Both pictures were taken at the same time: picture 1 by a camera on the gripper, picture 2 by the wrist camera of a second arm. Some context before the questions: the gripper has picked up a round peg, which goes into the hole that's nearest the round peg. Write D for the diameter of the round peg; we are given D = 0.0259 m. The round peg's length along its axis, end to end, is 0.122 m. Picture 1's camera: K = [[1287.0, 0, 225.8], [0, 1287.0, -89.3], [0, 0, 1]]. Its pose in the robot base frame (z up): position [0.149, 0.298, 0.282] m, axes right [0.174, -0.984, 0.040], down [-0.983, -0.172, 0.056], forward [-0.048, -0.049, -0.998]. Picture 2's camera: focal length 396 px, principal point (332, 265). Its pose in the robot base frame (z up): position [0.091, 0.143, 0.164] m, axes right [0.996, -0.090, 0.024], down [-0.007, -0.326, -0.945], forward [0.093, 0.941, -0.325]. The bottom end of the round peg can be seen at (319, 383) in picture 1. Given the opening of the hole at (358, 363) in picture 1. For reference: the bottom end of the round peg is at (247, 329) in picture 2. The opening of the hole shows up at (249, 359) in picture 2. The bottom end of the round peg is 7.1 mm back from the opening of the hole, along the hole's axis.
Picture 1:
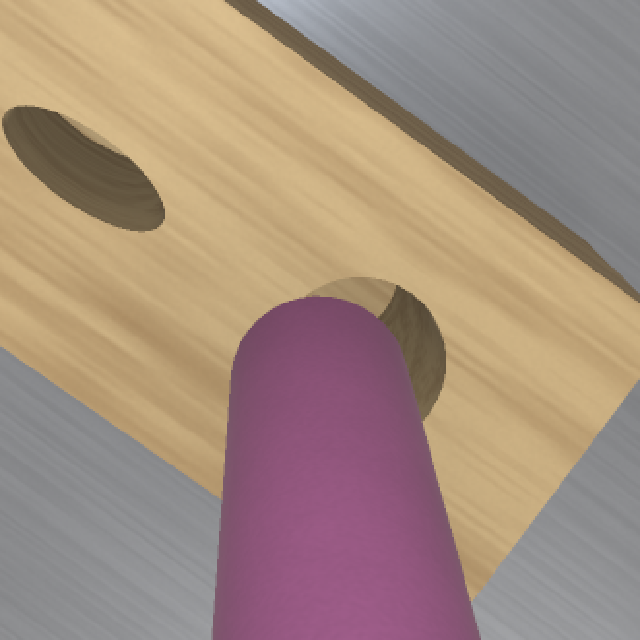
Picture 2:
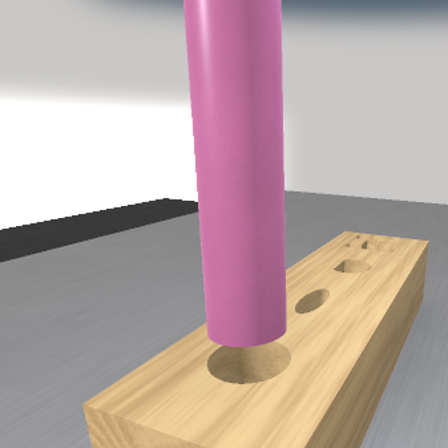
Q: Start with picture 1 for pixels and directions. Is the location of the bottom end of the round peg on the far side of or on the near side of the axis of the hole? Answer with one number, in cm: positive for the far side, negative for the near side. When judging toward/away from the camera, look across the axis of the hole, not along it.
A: -0.2

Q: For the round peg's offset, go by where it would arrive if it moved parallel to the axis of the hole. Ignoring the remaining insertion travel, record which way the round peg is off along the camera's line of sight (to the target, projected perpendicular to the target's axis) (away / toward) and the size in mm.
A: Toward, 2 mm

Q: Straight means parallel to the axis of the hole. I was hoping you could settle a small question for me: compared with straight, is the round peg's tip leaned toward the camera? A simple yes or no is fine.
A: No

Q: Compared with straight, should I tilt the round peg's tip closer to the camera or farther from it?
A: Closer to the camera.

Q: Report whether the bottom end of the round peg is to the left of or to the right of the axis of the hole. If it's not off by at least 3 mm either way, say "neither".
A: Left

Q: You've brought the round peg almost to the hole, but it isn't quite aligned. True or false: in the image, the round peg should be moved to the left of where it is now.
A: False

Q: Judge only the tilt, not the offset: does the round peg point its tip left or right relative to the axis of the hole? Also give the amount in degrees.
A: 4° right

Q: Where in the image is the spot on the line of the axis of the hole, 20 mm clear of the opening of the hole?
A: (379, 424)

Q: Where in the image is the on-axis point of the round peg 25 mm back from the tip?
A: (327, 465)

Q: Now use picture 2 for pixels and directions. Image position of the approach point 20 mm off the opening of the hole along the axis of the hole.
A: (246, 302)

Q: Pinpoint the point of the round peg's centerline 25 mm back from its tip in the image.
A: (244, 256)

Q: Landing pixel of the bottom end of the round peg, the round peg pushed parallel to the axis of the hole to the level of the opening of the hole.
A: (248, 348)

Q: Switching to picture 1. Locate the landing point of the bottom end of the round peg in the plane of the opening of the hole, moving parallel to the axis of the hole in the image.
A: (314, 363)
